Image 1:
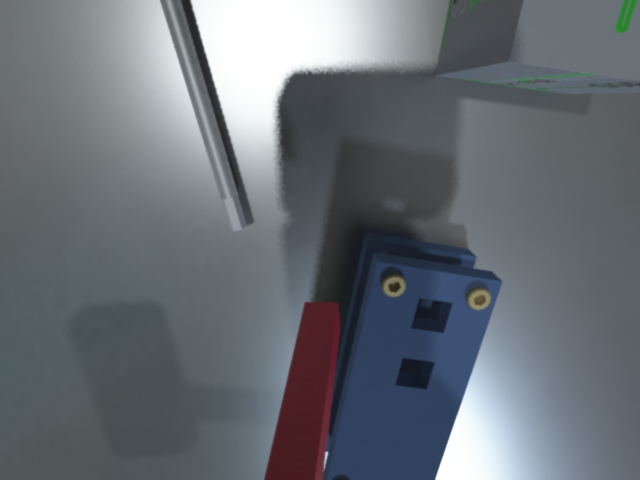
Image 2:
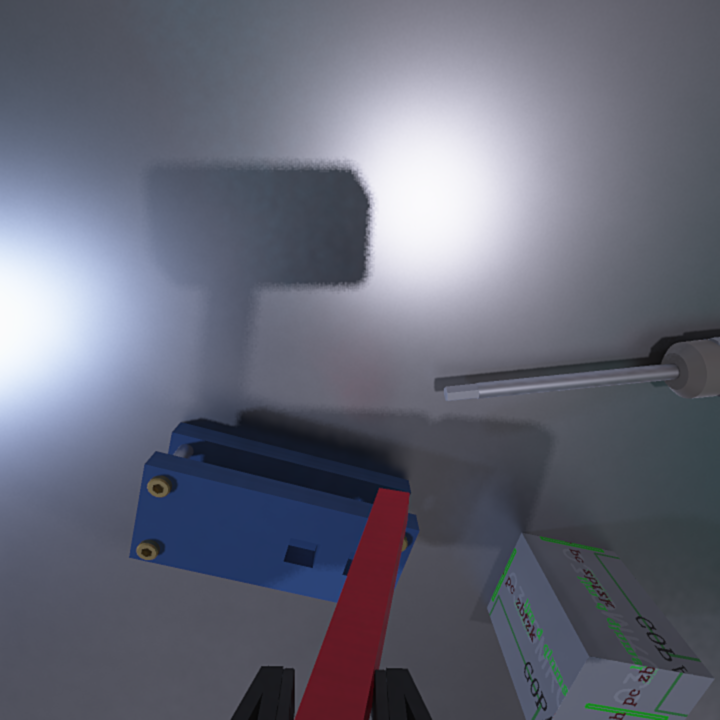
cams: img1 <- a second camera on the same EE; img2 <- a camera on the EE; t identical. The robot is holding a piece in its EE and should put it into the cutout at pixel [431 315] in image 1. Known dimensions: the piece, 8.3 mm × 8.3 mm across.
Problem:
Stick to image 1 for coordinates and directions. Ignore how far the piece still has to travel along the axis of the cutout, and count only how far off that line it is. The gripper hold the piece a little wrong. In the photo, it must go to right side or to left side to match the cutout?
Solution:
Right side
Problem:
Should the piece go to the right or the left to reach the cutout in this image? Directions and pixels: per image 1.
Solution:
The right
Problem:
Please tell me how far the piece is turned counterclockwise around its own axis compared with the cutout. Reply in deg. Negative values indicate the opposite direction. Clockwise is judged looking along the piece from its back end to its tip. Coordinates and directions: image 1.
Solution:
+14
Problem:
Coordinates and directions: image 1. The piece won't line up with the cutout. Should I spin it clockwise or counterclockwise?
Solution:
Spin it 14° clockwise.
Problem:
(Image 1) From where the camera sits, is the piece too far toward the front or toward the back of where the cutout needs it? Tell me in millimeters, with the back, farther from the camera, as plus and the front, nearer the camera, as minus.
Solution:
-14 mm
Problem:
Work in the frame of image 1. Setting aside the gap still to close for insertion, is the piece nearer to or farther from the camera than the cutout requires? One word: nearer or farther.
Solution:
nearer
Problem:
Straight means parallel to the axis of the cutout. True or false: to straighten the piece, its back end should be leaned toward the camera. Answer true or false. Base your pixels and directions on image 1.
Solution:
true
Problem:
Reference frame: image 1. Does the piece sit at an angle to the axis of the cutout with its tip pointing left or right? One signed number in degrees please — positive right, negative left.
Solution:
+12
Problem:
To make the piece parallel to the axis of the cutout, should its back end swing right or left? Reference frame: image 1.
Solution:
Right
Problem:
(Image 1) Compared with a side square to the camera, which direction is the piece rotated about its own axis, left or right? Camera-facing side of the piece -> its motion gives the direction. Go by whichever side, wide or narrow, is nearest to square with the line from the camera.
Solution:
Left
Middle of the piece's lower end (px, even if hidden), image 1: (322, 313)
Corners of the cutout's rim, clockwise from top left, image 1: (419, 297), (452, 303), (443, 333), (410, 328)
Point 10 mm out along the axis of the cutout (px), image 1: (442, 335)
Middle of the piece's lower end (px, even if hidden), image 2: (393, 503)
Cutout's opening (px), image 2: (360, 566)
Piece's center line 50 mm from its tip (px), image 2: (352, 655)
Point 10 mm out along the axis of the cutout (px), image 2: (361, 593)
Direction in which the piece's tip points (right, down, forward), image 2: [0.21, -0.15, 0.97]
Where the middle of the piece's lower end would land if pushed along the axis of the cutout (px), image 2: (391, 486)
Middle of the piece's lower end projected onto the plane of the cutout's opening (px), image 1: (322, 299)
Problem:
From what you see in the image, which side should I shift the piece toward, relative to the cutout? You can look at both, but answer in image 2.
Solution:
The left
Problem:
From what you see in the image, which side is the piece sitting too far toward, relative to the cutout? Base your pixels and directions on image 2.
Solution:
The right
